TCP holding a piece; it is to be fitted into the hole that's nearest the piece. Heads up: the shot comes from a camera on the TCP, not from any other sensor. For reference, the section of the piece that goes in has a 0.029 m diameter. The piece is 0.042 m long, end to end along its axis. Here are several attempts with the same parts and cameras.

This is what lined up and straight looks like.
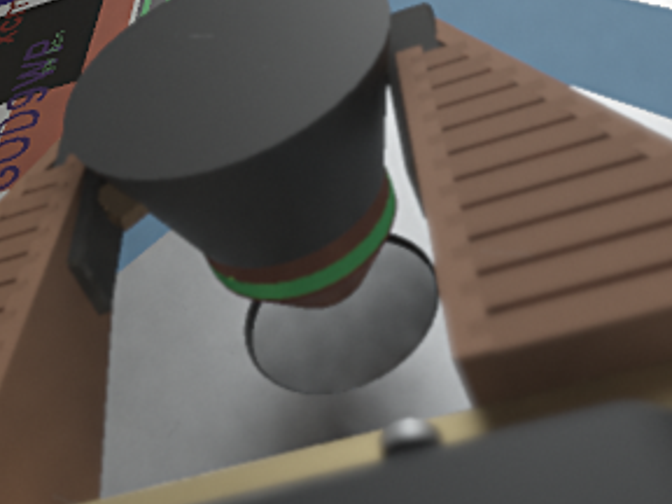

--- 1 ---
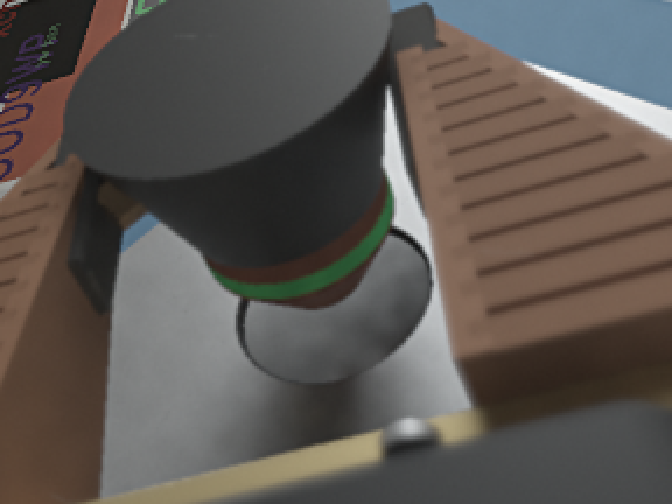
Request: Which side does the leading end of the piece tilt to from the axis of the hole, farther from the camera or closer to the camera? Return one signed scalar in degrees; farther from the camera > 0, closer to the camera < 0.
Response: 0.1

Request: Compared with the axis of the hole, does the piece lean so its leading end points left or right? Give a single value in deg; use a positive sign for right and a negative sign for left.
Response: -0.5

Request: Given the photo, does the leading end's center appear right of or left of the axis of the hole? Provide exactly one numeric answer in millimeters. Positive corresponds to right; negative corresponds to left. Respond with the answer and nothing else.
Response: 0.0
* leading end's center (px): (322, 274)

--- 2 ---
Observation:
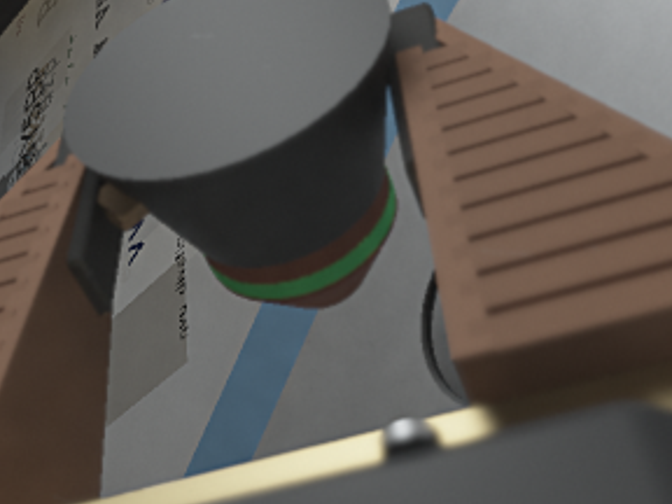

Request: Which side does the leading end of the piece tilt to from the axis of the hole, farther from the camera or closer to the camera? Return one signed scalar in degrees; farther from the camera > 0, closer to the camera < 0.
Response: 14.8

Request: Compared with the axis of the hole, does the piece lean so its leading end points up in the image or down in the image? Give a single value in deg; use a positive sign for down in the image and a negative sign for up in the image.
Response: 30.1

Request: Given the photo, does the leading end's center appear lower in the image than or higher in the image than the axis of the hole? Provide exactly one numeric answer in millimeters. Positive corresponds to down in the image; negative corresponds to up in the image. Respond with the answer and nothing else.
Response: 5.4
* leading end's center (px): (325, 274)

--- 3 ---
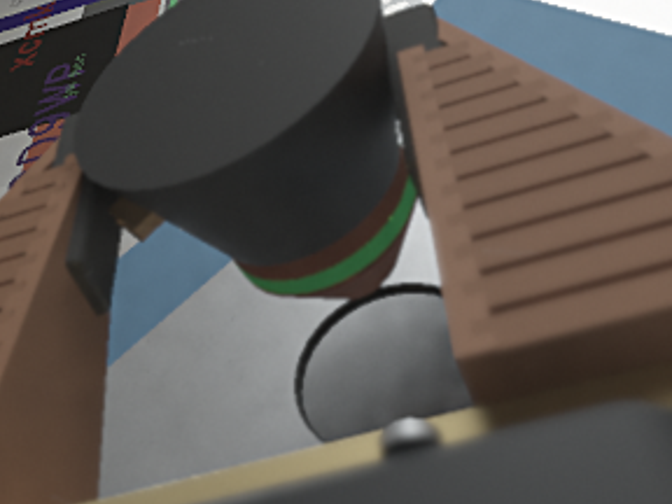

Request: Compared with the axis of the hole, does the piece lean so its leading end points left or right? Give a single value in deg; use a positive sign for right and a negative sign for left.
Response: 7.7
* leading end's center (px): (358, 263)

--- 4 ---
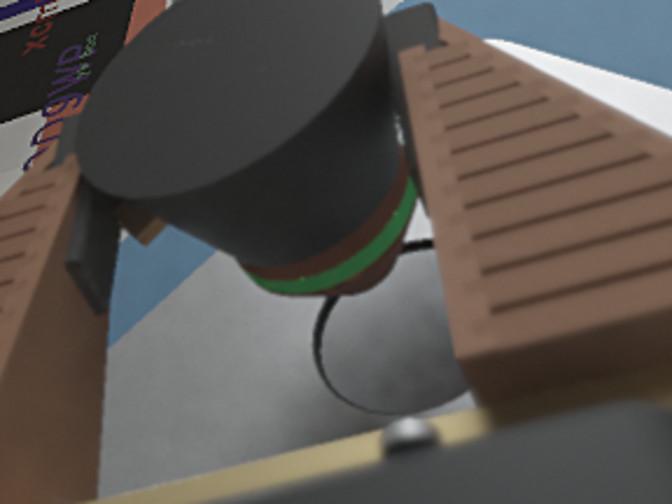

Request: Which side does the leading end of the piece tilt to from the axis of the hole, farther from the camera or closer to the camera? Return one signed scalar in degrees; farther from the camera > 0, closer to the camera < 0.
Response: 0.2

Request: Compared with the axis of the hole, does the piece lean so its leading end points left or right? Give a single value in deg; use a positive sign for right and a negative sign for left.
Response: 6.0

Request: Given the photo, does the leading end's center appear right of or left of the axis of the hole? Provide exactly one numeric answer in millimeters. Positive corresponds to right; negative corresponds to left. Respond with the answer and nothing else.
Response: -3.0
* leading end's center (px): (359, 258)

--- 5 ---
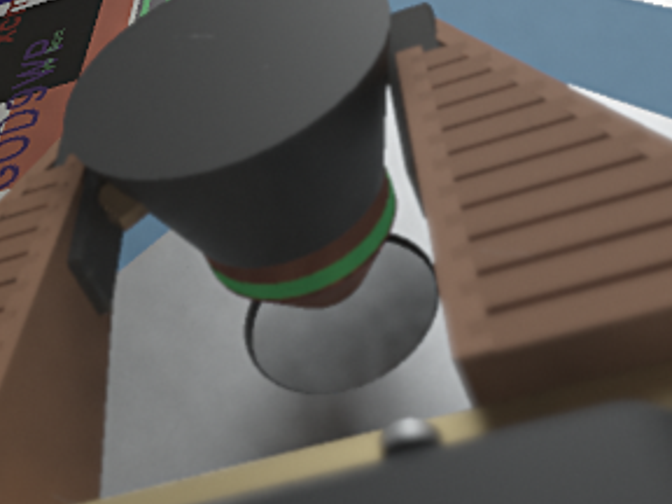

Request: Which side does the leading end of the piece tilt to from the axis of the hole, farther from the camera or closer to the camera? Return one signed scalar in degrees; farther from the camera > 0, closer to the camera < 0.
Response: -0.1

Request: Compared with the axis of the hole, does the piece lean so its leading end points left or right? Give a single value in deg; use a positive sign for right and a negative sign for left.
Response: 0.0

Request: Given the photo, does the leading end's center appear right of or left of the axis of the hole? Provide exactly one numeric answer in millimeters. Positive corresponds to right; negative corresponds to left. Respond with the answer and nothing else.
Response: 0.0
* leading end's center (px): (325, 274)

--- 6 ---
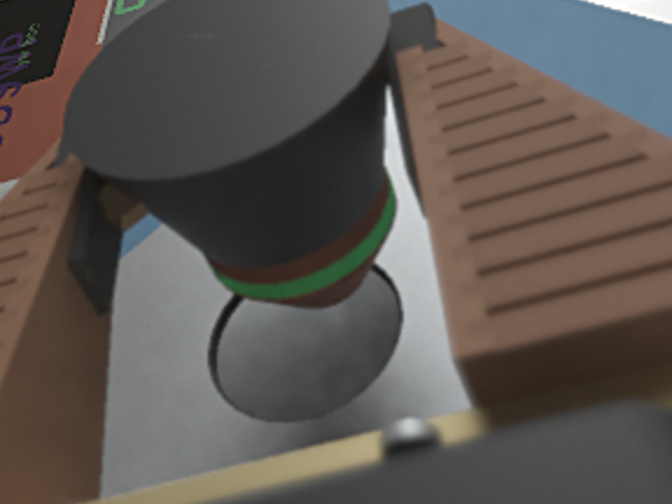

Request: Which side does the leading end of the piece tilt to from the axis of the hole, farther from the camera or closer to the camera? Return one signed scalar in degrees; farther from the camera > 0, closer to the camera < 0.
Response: -2.0

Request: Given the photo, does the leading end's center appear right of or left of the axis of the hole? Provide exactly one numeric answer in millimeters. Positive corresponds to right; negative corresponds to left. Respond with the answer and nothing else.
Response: 6.6
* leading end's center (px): (325, 274)

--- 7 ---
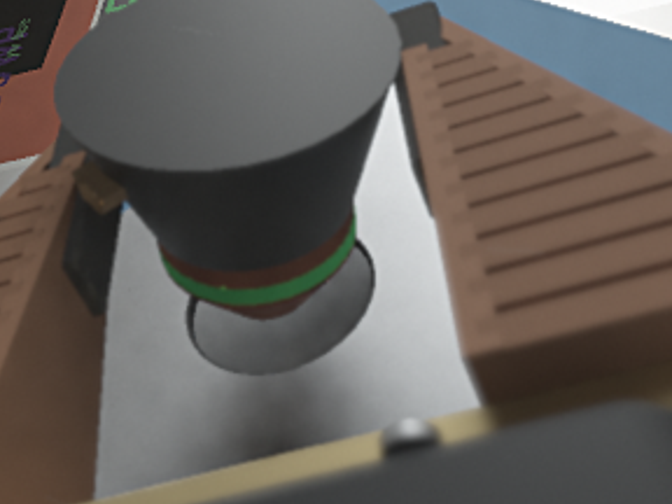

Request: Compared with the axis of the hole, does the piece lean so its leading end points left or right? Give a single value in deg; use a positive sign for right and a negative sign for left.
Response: -9.3
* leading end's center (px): (267, 286)
